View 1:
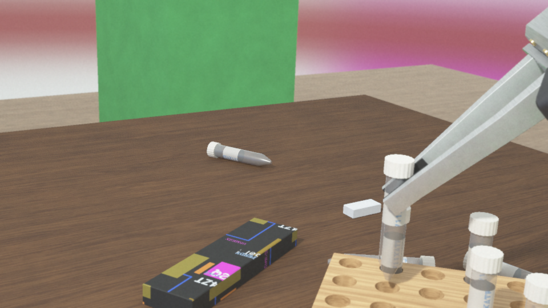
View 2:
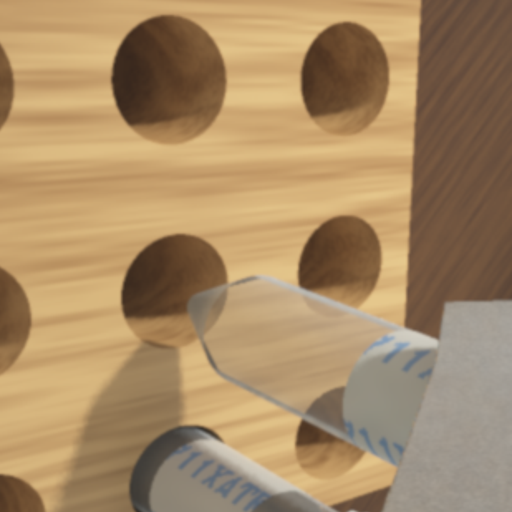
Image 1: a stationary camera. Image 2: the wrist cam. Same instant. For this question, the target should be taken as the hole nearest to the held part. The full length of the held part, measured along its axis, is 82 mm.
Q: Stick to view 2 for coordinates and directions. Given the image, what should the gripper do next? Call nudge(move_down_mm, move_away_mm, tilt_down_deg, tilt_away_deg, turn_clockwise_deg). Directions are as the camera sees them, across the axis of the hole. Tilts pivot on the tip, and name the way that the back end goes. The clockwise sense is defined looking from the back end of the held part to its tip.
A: nudge(-0.4, -0.5, 1, 1, 0)
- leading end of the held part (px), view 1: [387, 279]
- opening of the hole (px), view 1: [387, 287]
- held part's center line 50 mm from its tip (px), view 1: [394, 207]
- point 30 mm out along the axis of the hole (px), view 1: [391, 244]
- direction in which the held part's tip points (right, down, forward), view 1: [-0.04, 0.95, 0.31]
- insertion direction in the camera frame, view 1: [-0.04, 0.95, 0.29]
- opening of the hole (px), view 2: [176, 292]
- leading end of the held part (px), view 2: [199, 306]
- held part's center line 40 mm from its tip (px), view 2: [392, 392]
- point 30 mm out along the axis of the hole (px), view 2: [309, 354]
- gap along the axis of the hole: 5 mm
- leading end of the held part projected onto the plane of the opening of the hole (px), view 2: [177, 296]
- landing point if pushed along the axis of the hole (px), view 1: [387, 286]

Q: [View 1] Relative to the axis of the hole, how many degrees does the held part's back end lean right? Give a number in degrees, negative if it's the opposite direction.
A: 0

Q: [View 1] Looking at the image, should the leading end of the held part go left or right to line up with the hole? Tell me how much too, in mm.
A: 0 mm
